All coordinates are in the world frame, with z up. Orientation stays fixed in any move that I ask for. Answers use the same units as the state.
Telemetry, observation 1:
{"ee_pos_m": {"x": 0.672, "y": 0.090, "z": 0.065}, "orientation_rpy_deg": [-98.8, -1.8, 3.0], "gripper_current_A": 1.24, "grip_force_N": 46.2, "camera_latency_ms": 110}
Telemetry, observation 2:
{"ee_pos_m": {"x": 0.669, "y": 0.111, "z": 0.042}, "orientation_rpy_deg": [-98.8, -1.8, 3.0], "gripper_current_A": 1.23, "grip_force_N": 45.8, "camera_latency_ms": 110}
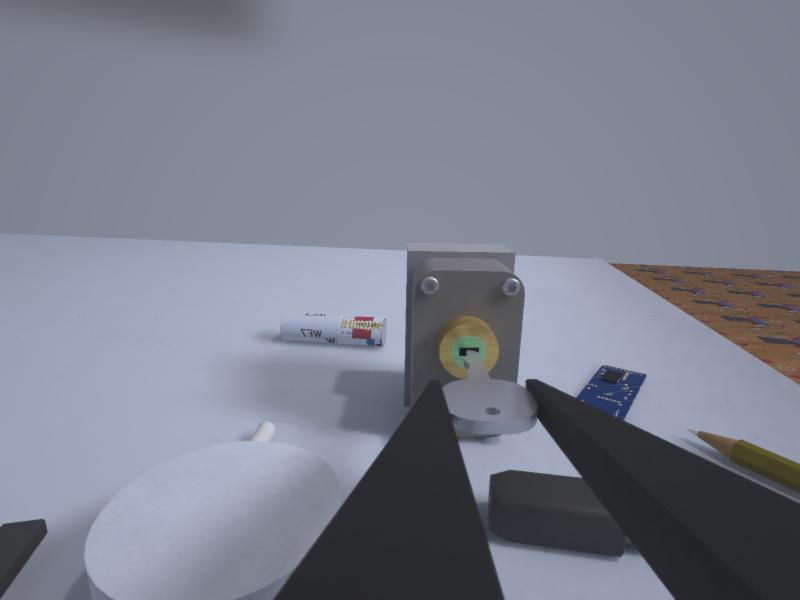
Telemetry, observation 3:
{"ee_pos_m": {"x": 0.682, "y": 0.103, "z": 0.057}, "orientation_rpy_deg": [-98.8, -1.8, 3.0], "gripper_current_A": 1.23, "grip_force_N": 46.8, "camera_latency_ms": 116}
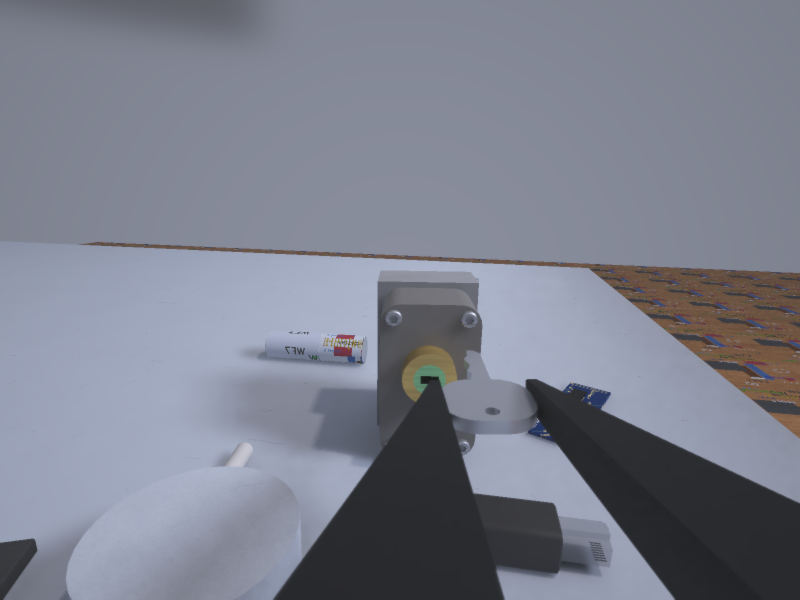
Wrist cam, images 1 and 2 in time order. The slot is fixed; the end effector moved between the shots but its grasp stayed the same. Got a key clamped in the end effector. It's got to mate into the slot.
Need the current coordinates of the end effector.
{"x": 0.682, "y": 0.103, "z": 0.057}

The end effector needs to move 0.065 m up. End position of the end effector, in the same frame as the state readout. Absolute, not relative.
{"x": 0.682, "y": 0.103, "z": 0.122}

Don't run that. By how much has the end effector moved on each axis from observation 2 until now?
{"x": 0.013, "y": -0.008, "z": 0.015}
